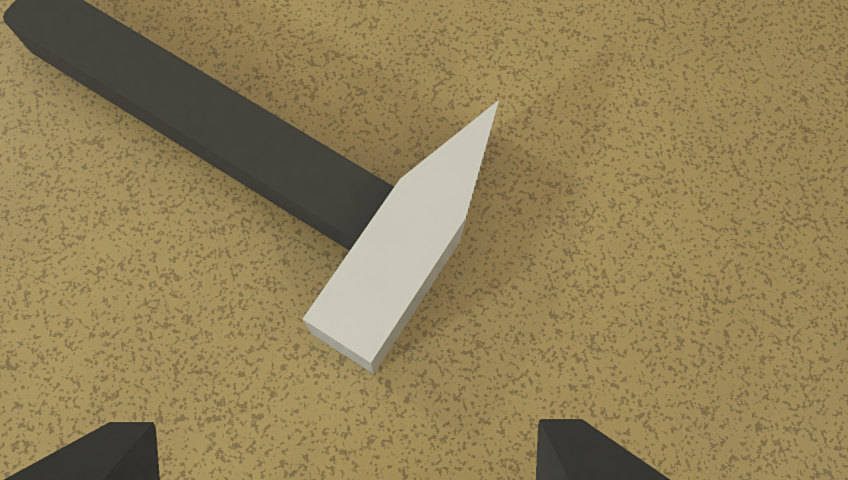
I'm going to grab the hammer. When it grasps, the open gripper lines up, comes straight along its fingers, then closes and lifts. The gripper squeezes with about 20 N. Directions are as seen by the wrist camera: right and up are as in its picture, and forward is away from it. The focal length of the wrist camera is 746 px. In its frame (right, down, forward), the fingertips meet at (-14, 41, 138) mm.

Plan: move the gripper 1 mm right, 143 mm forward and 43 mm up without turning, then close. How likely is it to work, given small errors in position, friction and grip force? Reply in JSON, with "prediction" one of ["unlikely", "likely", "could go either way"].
{"prediction": "could go either way"}
